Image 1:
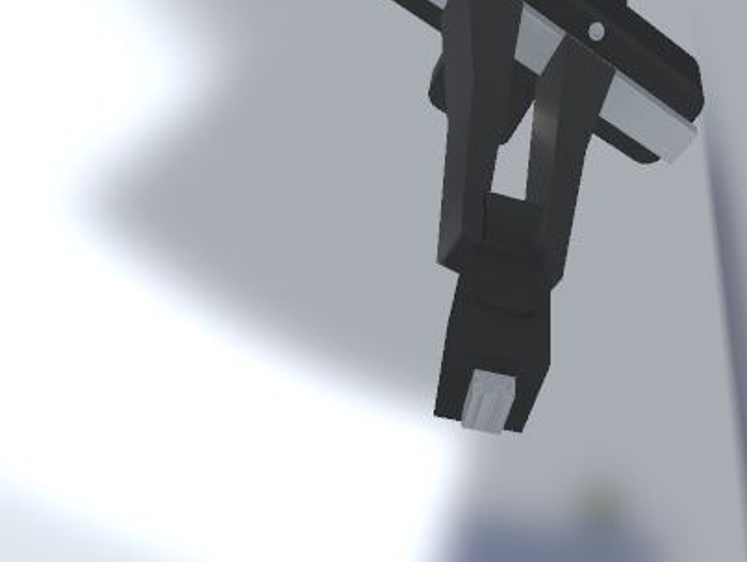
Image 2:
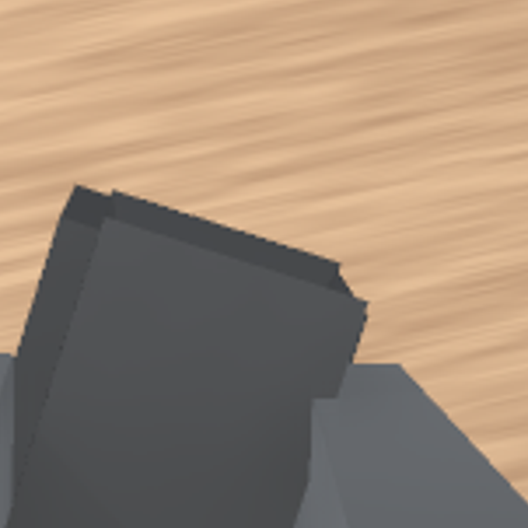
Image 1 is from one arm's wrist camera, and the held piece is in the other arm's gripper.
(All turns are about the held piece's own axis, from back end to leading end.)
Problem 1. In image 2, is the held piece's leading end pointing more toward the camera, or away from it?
Away
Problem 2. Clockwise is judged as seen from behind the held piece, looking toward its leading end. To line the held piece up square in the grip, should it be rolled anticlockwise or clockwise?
Anticlockwise
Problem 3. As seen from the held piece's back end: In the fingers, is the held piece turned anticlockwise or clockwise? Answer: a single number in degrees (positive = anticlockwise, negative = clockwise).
-16.3
